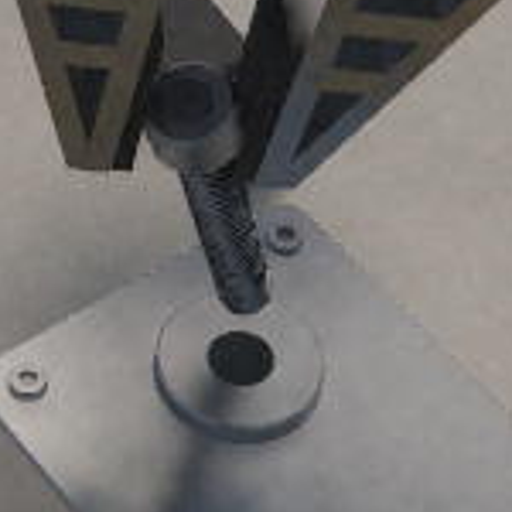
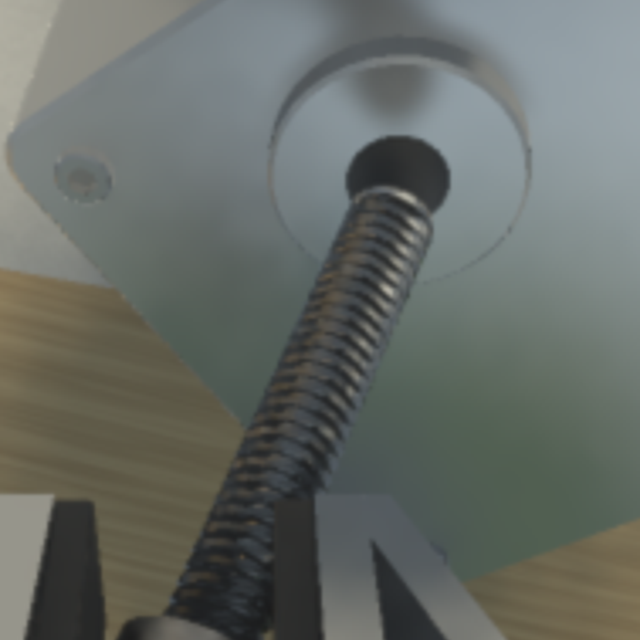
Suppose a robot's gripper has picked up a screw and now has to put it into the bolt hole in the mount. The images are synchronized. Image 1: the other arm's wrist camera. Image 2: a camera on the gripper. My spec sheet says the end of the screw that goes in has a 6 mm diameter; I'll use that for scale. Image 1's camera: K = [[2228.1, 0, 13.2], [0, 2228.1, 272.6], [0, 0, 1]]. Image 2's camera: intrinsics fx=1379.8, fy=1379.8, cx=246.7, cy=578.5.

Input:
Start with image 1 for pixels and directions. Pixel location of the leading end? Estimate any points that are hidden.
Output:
(245, 292)

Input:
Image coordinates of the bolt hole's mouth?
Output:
(240, 358)

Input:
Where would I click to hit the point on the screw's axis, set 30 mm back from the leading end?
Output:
(204, 154)

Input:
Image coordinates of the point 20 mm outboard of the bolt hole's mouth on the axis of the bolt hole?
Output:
(265, 243)

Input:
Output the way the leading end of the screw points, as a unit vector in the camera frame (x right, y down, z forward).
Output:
[0.22, 0.44, 0.87]

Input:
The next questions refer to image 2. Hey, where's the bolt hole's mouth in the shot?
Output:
(397, 181)

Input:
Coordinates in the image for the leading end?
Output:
(392, 218)

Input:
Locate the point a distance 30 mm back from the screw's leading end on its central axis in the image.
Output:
(228, 593)

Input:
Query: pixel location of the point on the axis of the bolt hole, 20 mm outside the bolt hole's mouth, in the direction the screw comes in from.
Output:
(389, 366)

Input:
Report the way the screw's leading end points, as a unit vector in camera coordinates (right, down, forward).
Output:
[0.35, -0.82, 0.45]

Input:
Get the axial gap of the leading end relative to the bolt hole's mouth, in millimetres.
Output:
8.3 mm

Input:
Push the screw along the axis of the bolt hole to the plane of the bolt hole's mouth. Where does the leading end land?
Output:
(395, 148)

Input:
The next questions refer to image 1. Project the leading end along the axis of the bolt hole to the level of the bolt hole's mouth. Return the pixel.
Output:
(235, 338)

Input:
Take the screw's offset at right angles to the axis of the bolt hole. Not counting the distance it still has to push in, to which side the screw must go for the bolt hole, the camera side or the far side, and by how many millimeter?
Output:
To the camera side, 2.5 mm.

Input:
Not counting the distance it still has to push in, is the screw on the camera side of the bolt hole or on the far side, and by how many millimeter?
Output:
On the far side, 2.5 mm.

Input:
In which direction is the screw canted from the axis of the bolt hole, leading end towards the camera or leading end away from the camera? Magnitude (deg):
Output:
away, 14°

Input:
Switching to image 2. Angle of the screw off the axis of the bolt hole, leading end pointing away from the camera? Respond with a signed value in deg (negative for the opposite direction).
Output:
-11

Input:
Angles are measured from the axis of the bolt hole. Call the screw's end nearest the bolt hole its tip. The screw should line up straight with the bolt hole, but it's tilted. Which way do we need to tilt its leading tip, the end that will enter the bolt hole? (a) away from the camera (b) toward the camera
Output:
a
